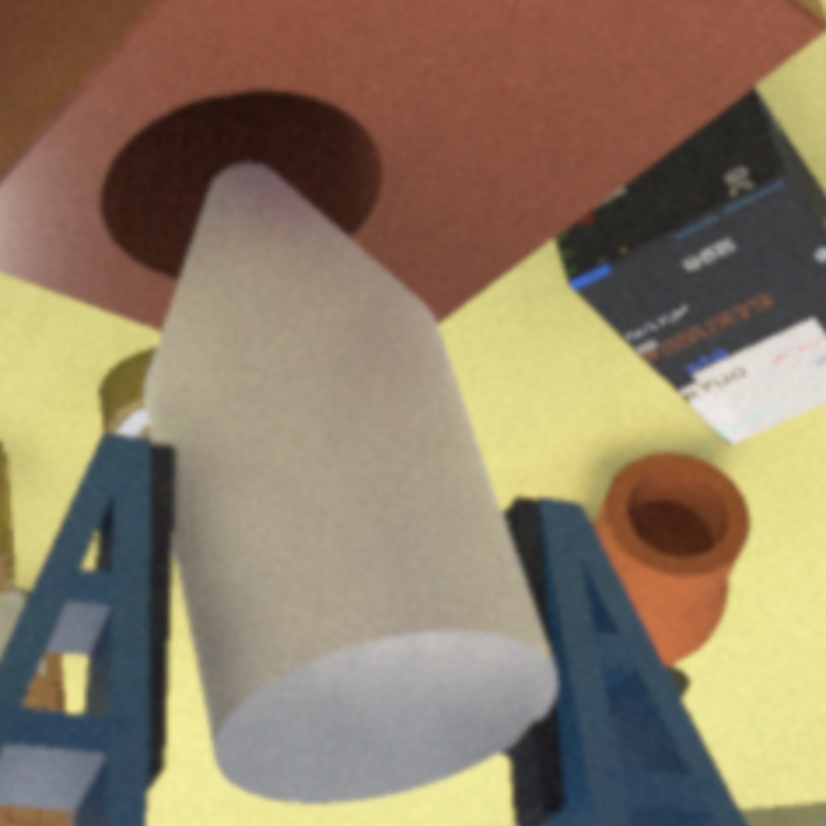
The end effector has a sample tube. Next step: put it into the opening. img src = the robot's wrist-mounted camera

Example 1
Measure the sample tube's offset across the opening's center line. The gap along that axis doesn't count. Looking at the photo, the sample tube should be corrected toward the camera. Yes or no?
No
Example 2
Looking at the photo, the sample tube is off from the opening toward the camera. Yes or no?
Yes
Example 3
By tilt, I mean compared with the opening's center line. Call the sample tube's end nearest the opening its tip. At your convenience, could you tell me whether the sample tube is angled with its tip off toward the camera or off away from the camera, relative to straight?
Away
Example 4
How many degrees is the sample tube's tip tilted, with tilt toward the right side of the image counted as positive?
-3.6°
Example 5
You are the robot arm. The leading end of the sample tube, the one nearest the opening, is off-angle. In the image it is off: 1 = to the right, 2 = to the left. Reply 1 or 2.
2
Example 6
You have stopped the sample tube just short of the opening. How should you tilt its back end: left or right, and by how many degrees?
Left, 3.6°
